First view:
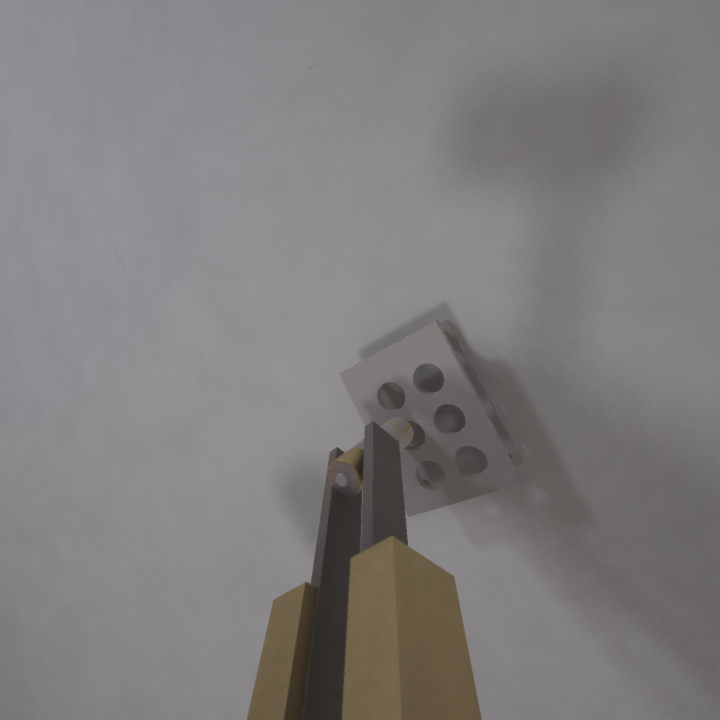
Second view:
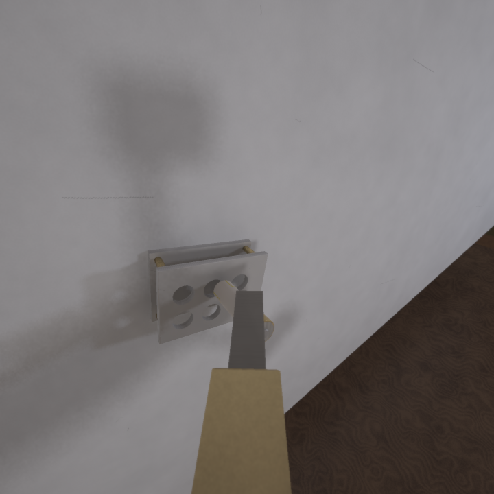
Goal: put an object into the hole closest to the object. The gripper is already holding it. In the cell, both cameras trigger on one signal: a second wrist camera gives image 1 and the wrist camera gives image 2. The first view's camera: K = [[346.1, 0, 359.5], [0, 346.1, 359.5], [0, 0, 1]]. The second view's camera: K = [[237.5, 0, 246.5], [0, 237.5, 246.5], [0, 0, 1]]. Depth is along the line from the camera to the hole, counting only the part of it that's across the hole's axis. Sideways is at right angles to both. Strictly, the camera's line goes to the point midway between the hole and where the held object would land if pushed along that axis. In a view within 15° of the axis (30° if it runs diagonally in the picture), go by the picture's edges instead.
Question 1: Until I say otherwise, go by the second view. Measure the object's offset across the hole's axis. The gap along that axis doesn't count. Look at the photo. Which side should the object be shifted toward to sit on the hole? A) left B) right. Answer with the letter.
A
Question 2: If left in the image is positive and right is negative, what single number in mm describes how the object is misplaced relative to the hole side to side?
-4.8 mm
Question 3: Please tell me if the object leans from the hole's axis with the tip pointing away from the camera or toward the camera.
Away
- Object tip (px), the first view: [399, 431]
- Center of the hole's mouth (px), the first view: [410, 435]
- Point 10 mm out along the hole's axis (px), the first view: [403, 442]
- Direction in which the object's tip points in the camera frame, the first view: [0.51, -0.17, 0.85]
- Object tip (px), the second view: [222, 289]
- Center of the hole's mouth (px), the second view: [213, 288]
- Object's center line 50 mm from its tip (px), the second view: [263, 332]
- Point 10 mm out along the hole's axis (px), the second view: [219, 296]
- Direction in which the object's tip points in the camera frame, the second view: [-0.51, -0.31, 0.80]
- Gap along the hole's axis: 5.0 mm
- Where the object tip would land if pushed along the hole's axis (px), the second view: [219, 285]
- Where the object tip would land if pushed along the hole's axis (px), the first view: [403, 428]
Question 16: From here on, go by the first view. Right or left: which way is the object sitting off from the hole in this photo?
left
